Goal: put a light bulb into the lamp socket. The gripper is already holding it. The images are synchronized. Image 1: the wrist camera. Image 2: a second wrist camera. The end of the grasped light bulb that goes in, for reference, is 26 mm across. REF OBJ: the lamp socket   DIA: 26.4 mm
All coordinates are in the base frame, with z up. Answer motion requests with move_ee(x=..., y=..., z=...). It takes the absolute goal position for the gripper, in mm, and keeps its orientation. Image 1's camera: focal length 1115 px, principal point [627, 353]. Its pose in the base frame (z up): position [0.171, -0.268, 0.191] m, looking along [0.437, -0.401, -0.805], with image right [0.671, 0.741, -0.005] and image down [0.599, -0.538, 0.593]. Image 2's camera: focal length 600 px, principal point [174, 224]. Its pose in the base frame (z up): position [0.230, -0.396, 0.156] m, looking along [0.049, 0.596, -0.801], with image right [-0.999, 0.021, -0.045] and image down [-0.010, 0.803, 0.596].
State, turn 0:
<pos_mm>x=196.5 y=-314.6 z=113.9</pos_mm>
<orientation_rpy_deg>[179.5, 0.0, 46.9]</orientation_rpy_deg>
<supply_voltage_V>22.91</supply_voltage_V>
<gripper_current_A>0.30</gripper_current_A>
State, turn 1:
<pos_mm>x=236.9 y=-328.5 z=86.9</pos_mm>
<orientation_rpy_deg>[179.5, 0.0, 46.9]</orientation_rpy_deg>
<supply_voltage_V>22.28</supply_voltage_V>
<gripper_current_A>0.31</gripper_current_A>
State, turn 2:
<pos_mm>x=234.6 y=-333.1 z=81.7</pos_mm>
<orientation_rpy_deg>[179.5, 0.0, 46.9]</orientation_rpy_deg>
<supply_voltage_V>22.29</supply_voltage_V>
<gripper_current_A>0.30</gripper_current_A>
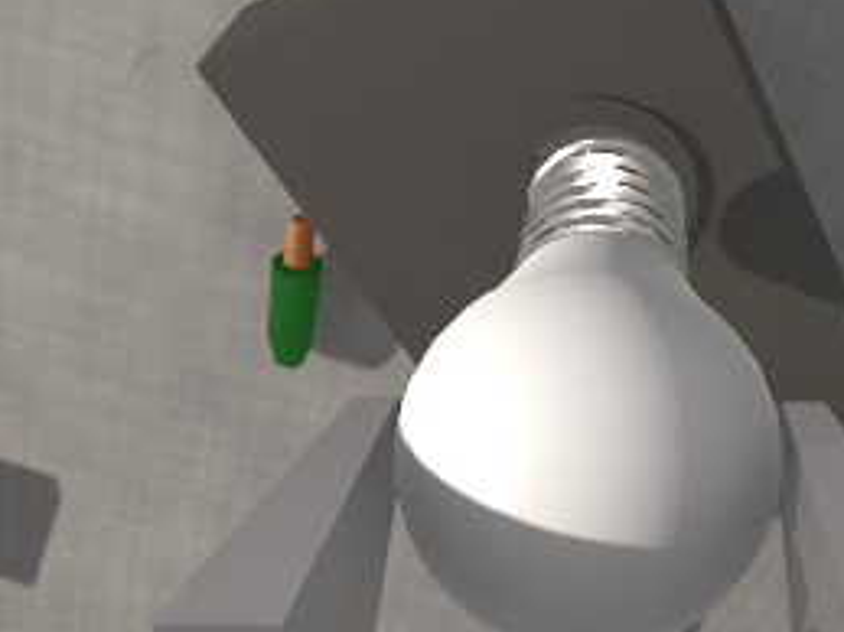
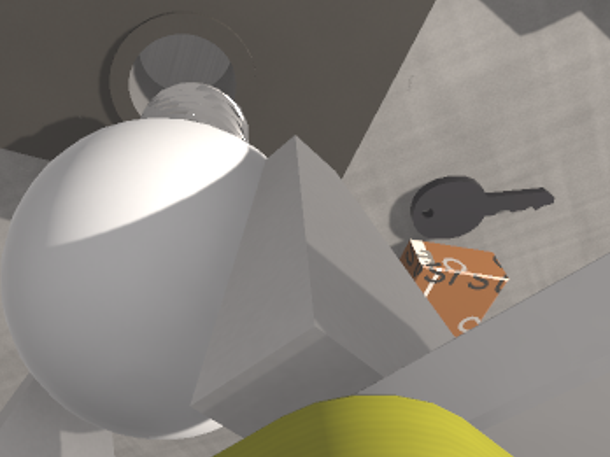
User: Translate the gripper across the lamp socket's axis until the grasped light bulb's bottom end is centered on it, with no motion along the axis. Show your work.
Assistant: Now at x=234.6 y=-333.1 z=81.7
Move by x=2.8 y=-5.7 z=0.0
x: 234.6 + 2.8 = 237.4
y: -333.1 - 5.7 = -338.8
z: 81.7 + 0.0 = 81.7
=> move_ee(x=237.4, y=-338.8, z=81.7)

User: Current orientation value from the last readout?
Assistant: [179.5, 0.0, 46.9]
